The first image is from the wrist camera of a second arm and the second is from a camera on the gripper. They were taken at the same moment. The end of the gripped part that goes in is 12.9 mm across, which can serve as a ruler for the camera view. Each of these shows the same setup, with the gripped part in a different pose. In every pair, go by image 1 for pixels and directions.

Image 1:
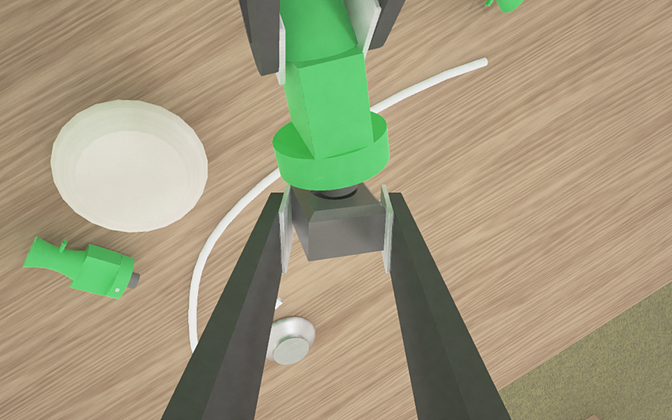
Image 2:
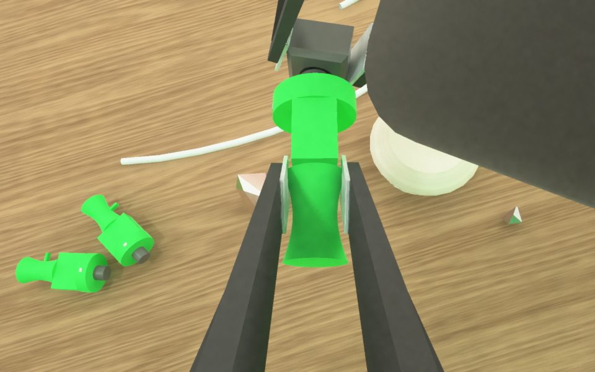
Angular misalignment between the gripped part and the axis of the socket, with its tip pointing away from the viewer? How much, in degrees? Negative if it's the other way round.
+5

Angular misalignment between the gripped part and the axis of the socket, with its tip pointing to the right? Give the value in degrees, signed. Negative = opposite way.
+10

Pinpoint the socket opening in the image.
(333, 188)

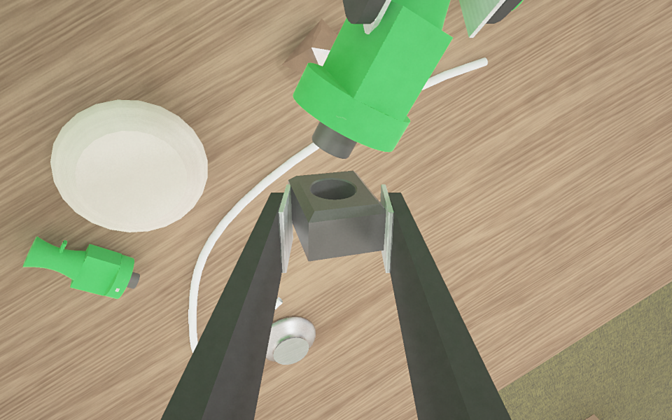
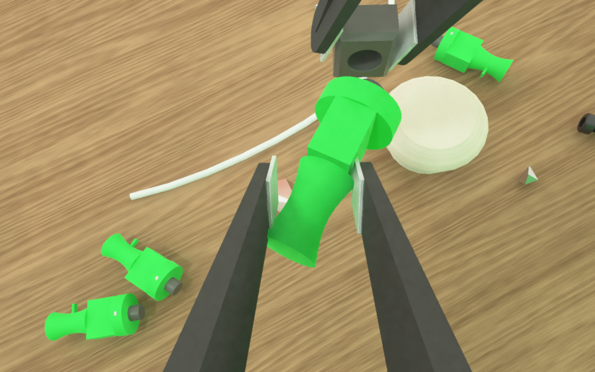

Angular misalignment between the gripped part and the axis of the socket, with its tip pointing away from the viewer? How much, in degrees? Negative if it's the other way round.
-5

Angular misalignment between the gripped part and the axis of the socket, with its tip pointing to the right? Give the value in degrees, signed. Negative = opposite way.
-26

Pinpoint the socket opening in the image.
(333, 188)

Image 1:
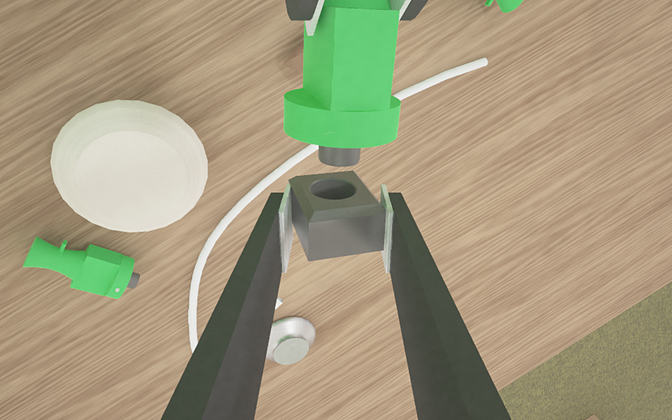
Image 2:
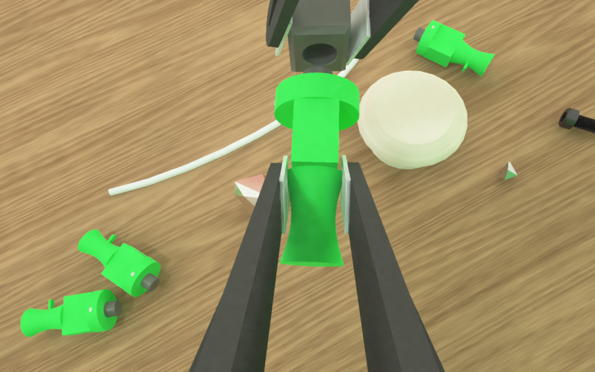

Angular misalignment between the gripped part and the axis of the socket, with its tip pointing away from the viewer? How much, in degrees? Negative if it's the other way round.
-4

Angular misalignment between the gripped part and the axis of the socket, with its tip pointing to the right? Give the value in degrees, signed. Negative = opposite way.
-1

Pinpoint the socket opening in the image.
(333, 188)
